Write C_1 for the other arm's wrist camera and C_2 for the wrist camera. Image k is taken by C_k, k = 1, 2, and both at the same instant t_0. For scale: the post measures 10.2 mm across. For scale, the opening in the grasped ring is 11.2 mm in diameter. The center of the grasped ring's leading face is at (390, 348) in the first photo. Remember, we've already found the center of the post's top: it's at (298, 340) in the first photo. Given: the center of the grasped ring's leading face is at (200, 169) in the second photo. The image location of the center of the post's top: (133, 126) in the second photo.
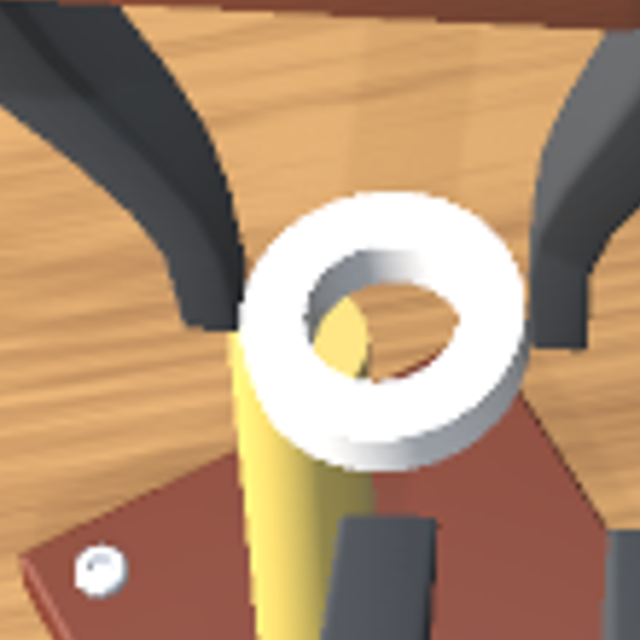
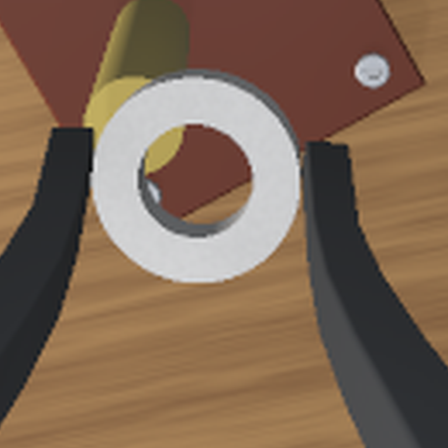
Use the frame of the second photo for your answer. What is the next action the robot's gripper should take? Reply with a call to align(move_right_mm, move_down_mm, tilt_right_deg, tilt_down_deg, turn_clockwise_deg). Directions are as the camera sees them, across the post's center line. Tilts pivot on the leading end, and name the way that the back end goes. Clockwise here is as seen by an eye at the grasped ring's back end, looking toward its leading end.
align(-6.8, -3.3, 6, 0, 0)
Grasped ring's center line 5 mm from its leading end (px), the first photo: (382, 314)
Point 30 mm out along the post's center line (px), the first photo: (283, 120)
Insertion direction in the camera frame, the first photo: [-0.02, 0.53, 0.85]
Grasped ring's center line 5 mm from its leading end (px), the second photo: (195, 181)
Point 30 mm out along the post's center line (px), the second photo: (118, 201)
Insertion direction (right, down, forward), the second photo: [0.00, -0.13, 0.99]
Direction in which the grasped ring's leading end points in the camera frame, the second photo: [0.10, -0.12, 0.99]
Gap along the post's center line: 5 mm
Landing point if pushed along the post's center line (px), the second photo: (200, 157)
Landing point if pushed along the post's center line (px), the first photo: (391, 380)
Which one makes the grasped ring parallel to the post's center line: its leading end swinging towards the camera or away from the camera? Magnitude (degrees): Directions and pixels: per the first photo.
1° away
